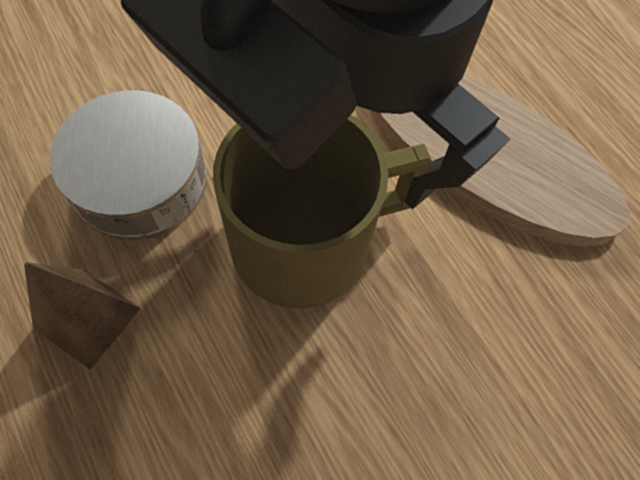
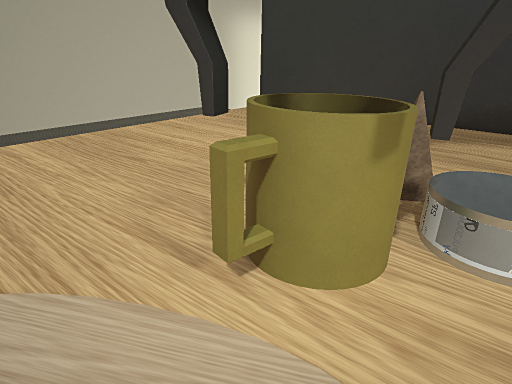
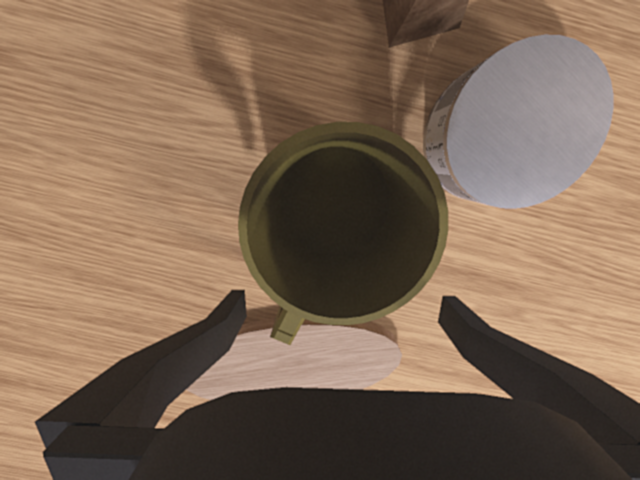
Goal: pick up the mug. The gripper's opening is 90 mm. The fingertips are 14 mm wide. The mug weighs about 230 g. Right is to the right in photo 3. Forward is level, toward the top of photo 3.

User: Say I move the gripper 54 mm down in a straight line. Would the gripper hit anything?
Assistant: No
